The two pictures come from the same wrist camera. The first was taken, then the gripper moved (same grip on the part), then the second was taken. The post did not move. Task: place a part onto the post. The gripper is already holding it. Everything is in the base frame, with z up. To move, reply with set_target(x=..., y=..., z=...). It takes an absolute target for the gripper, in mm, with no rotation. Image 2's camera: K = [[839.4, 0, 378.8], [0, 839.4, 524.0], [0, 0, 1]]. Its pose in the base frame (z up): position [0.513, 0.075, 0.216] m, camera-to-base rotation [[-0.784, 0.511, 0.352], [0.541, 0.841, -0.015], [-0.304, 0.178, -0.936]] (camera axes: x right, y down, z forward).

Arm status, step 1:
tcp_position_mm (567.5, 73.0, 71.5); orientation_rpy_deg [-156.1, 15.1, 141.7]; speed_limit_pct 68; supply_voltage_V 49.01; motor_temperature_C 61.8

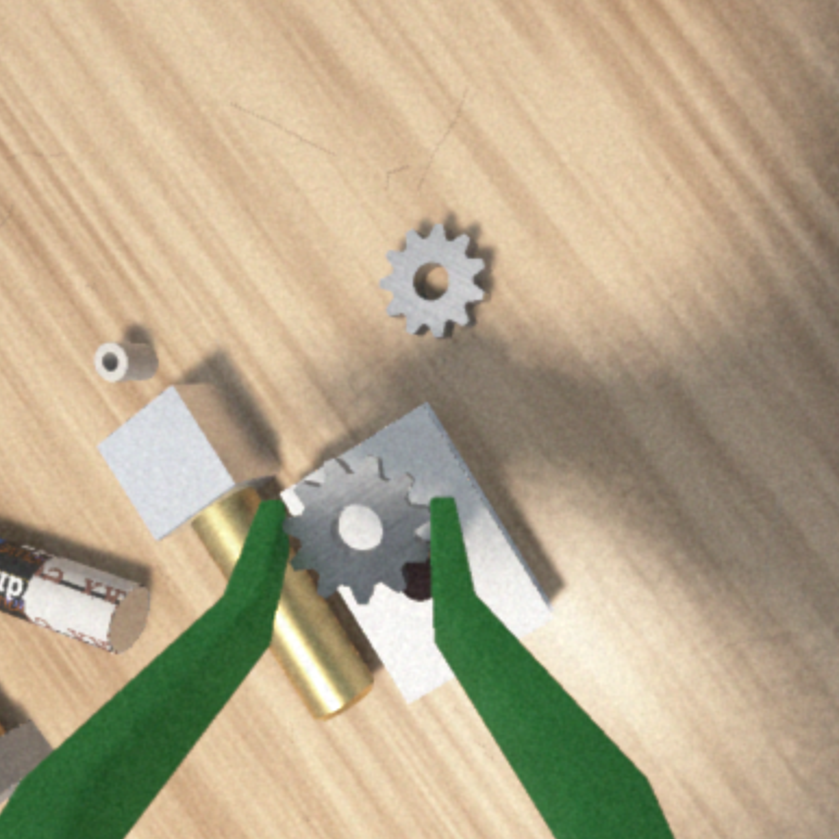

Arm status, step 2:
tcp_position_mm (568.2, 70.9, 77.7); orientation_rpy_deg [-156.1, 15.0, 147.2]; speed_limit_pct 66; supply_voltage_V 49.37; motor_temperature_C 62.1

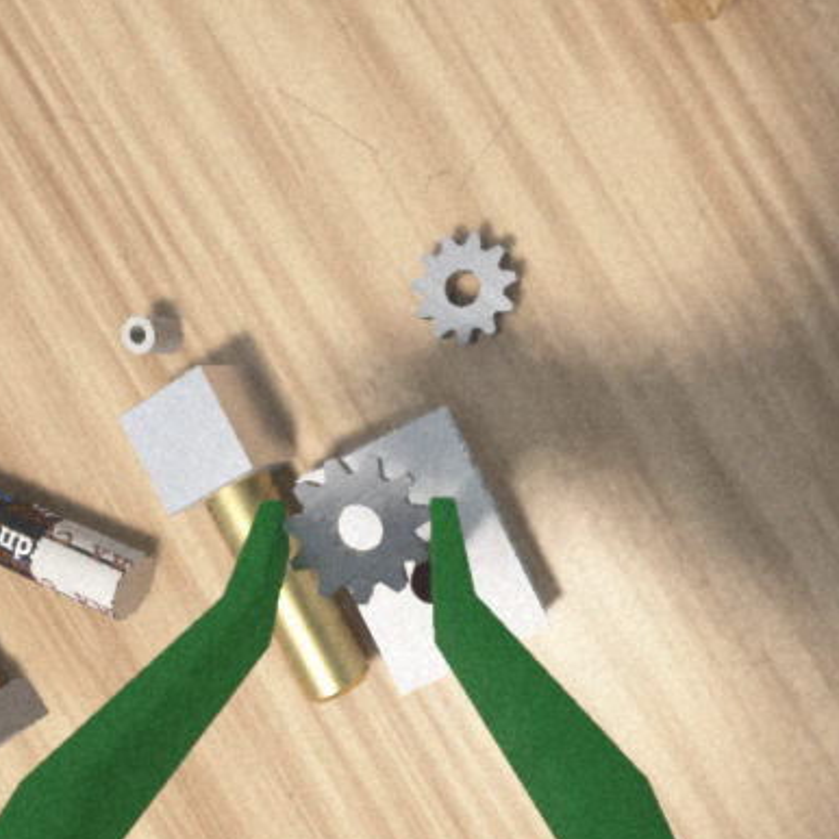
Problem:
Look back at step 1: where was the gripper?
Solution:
(567.5, 73.0, 71.5)
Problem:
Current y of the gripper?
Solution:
70.9 mm
